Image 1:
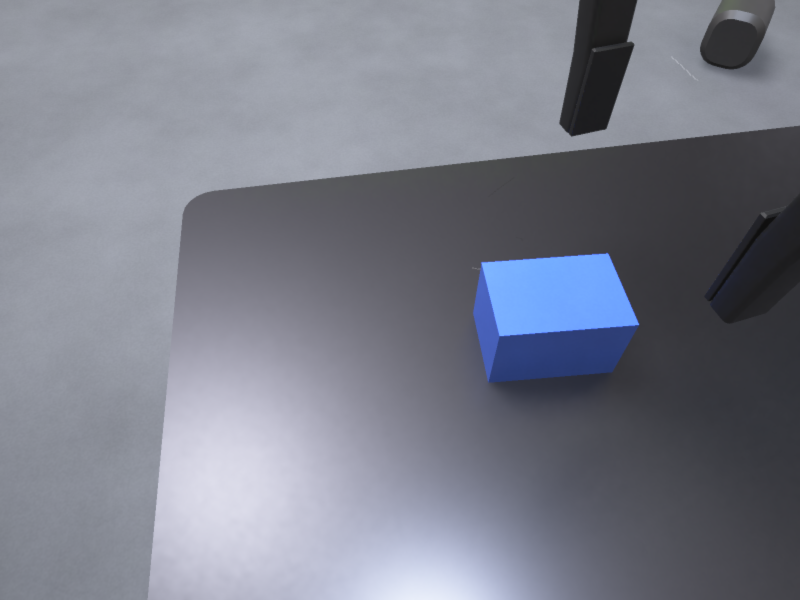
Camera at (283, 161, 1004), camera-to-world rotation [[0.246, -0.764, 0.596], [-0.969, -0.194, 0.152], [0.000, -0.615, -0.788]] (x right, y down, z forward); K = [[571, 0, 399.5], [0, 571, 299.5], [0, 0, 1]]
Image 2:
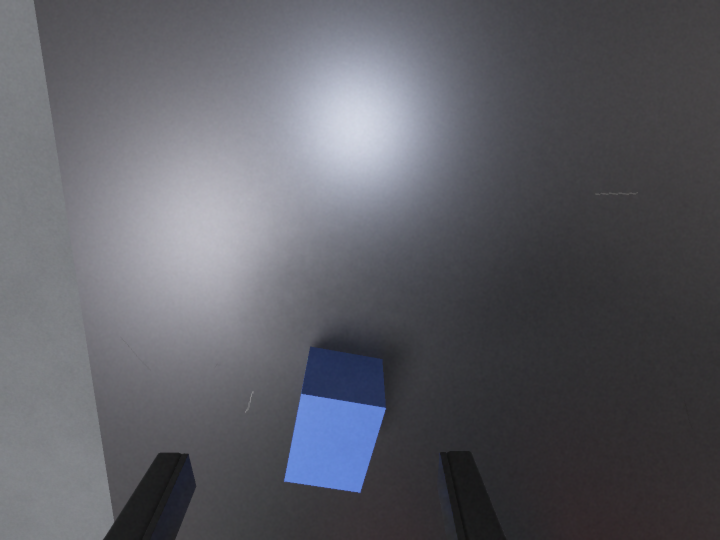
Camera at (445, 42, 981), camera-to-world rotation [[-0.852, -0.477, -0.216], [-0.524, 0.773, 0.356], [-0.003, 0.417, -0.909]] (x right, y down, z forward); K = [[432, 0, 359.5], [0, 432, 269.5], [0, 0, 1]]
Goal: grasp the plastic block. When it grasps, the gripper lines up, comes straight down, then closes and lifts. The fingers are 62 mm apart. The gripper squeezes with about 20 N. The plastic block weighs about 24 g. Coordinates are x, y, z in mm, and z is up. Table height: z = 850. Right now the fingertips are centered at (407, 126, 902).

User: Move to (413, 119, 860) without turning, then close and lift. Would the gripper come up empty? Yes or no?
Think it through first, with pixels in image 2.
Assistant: Open fingertips: (230, 342) and (416, 341)
Their height above the table: 10 mm
Way in: clear.
Between the pads: nothing. They close 3 mm to the side of it.
Answer: Yes

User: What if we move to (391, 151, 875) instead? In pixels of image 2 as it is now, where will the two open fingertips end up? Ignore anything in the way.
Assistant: (236, 465) and (419, 464)

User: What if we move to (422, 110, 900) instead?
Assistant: (162, 398) and (423, 397)
